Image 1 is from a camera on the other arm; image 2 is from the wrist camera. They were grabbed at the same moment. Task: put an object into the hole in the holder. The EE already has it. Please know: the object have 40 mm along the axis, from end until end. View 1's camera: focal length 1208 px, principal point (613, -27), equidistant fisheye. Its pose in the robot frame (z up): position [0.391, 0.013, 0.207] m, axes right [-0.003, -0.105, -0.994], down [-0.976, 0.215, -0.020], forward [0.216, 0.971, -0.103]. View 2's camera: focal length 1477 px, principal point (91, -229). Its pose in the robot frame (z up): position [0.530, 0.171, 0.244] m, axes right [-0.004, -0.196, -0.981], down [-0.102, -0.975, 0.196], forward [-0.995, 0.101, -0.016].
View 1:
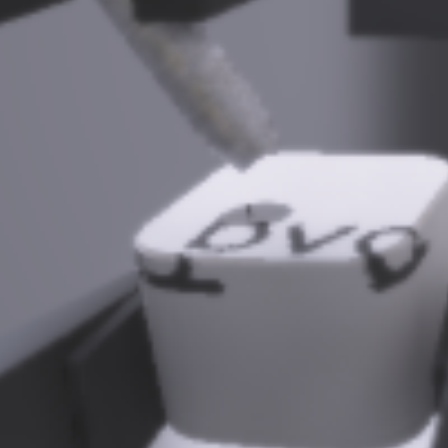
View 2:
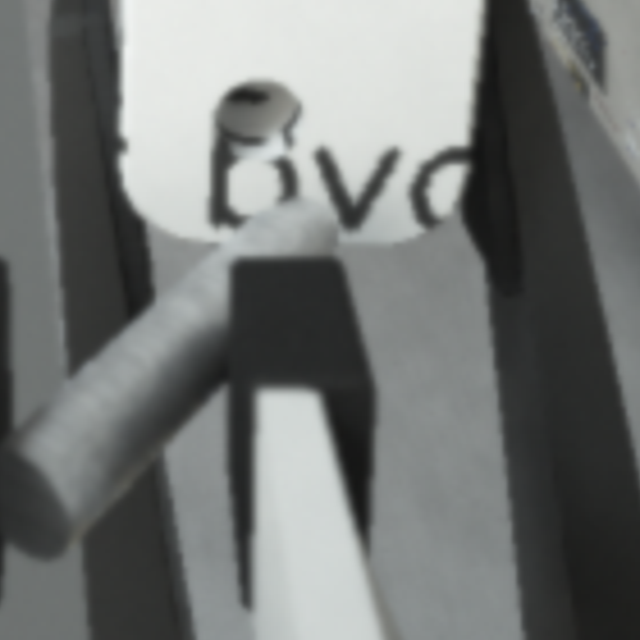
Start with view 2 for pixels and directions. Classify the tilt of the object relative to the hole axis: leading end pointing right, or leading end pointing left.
right

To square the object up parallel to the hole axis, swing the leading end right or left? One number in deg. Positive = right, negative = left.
-34

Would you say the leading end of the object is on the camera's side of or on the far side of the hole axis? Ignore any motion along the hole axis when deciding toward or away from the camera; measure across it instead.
far side

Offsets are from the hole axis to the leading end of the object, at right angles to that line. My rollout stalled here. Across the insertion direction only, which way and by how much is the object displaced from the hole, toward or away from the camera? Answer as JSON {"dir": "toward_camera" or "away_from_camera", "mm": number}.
{"dir": "away_from_camera", "mm": 6.2}

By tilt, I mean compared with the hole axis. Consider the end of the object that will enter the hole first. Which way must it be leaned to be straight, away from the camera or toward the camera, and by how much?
Toward the camera, 9°

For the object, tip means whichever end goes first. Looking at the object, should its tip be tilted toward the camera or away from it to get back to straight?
toward

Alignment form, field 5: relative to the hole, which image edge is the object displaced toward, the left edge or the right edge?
Right edge

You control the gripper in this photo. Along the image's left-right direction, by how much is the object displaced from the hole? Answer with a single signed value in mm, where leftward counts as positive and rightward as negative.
-2.4 mm
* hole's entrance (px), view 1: (256, 214)
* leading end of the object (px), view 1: (261, 158)
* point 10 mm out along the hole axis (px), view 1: (246, 131)
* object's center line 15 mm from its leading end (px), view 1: (175, 48)
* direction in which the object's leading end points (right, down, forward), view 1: [0.61, 0.79, 0.07]
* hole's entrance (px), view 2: (258, 120)
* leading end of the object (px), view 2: (310, 226)
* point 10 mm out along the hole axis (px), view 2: (270, 178)
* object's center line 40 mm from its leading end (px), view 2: (25, 504)
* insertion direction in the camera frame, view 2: [0.01, -0.27, 0.96]
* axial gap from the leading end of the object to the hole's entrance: 8.6 mm
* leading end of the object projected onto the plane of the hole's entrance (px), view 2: (298, 174)
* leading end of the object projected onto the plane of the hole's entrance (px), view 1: (270, 232)
